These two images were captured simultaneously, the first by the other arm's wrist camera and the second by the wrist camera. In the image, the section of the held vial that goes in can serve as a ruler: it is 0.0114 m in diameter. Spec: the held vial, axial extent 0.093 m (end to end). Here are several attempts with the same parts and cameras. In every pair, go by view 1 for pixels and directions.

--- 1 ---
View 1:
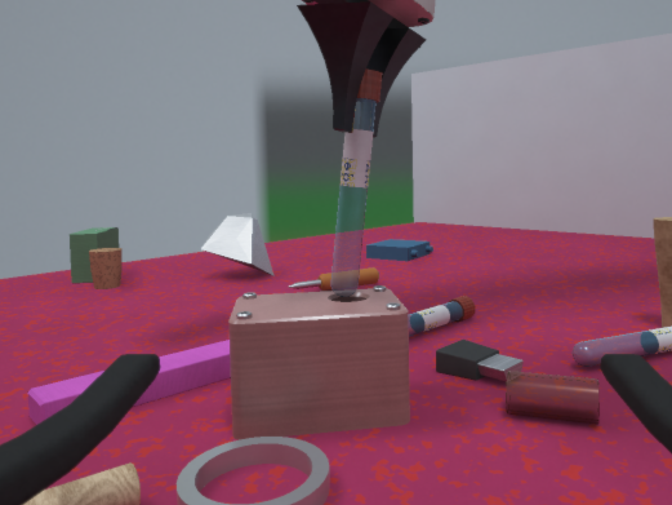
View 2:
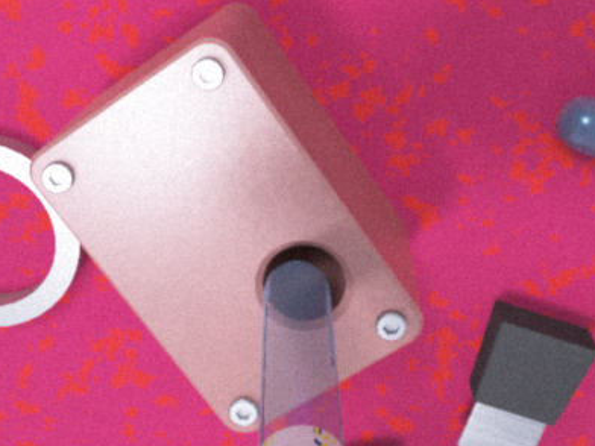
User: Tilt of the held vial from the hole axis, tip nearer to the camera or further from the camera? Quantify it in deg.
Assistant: 0.3° nearer
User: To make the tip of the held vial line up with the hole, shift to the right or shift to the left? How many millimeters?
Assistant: 2 mm right
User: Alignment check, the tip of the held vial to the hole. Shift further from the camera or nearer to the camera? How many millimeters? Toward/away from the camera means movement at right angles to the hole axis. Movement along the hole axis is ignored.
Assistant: 0 mm
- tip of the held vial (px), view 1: (343, 296)
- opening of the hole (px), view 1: (348, 297)

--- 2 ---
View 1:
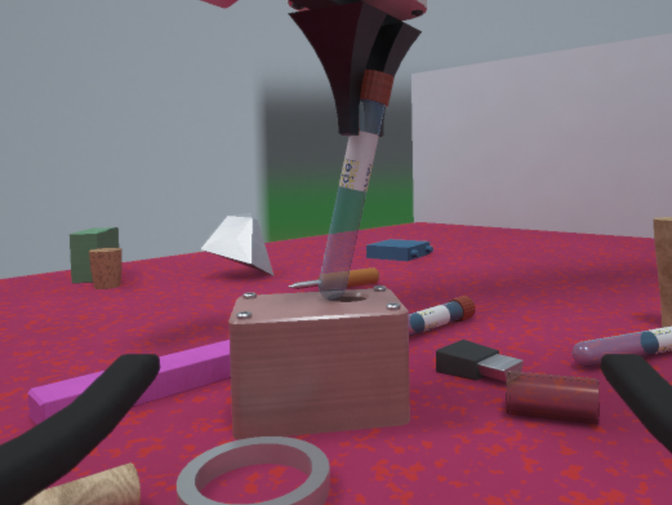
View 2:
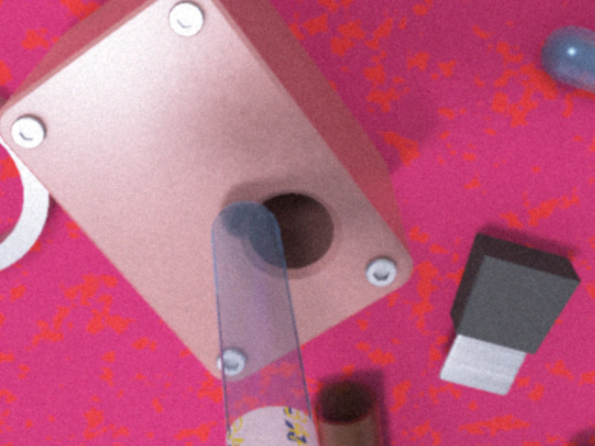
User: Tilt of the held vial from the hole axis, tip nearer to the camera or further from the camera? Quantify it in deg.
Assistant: 0.0°
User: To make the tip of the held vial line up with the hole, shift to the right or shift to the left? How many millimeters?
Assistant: 8 mm right
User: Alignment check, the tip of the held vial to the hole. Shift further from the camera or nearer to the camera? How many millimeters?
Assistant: 5 mm further
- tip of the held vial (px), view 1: (329, 299)
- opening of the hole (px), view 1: (348, 297)

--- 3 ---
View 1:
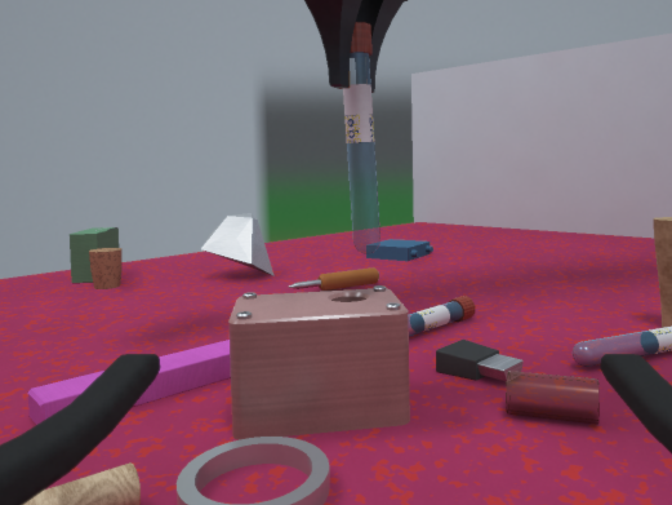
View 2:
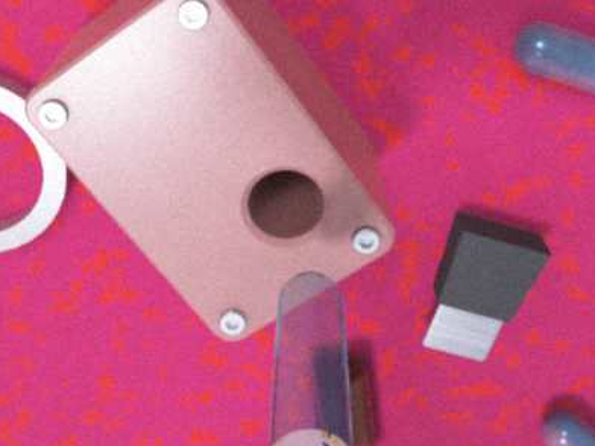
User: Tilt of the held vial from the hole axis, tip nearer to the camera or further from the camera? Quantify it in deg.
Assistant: 0.5° further
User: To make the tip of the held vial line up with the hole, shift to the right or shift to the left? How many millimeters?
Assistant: 8 mm left
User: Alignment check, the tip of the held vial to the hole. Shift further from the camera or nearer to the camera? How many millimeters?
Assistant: 0 mm
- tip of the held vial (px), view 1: (367, 253)
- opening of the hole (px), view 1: (348, 297)

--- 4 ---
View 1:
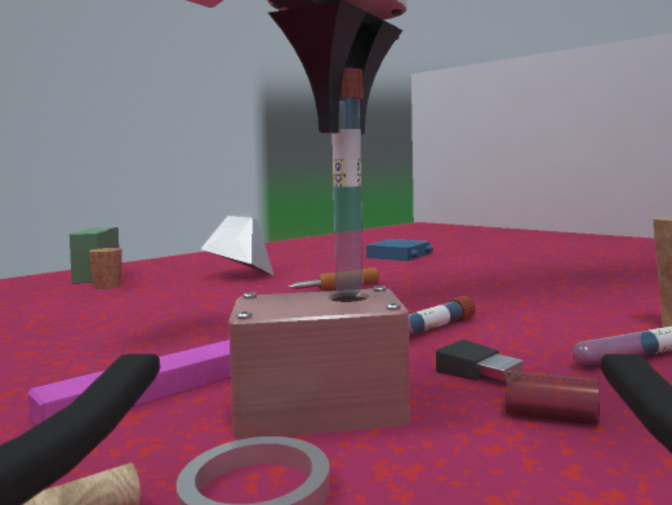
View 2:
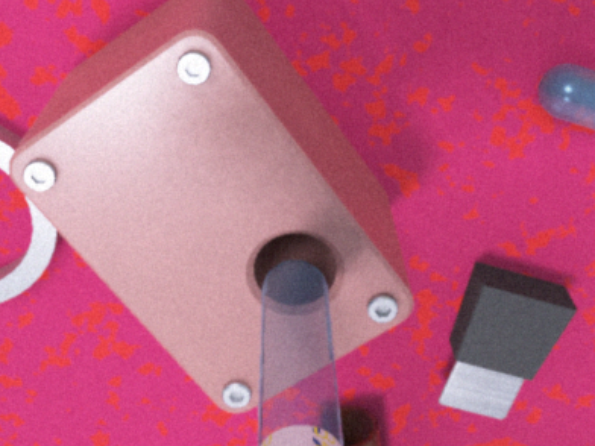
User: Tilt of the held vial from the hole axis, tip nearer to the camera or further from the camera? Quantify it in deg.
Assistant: 0.1° nearer
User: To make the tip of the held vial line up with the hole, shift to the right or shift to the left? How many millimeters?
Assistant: 0 mm
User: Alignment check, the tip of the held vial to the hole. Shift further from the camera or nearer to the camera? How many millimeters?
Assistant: 0 mm
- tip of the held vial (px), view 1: (349, 296)
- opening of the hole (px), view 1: (348, 297)
